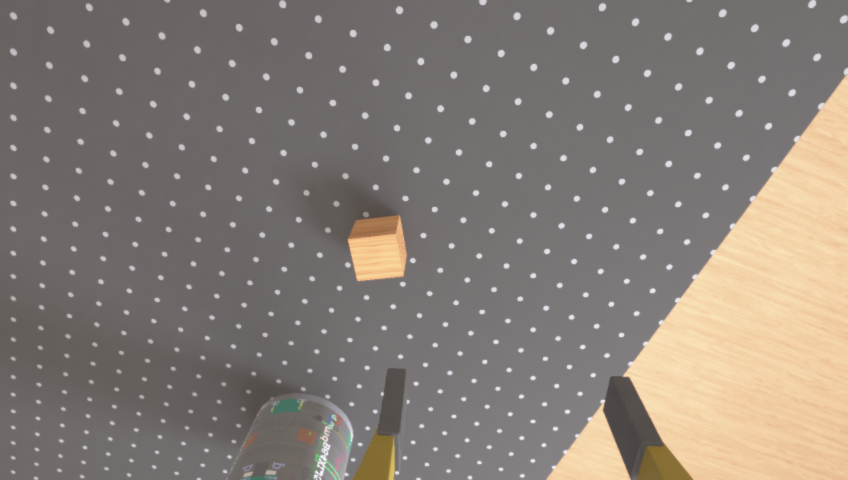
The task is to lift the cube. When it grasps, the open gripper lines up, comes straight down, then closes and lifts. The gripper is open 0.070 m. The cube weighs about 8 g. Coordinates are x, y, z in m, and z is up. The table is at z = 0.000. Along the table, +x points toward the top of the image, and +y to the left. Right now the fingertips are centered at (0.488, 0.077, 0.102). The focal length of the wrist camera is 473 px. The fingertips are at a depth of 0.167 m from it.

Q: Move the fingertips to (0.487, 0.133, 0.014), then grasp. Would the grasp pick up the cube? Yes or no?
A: Yes
